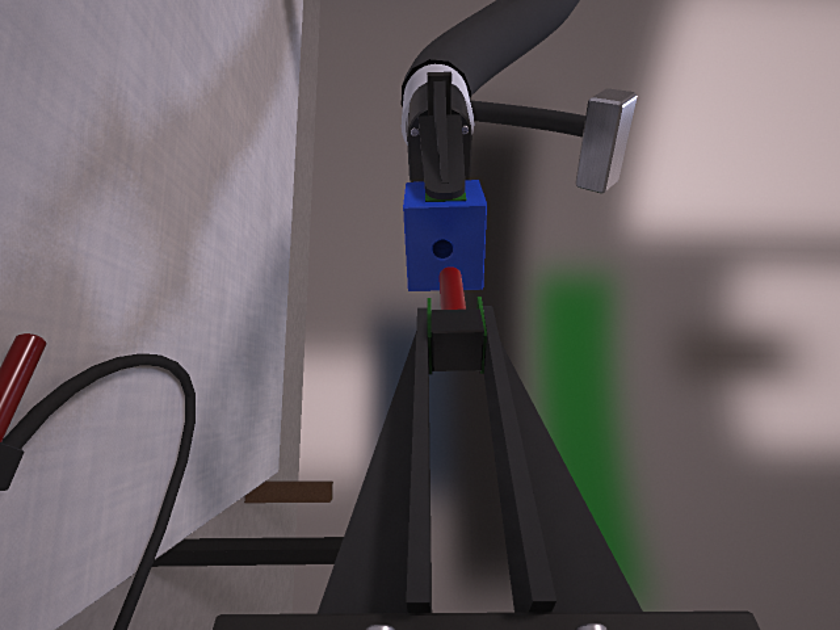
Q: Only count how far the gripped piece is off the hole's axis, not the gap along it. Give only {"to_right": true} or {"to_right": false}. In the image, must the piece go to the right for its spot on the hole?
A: {"to_right": false}
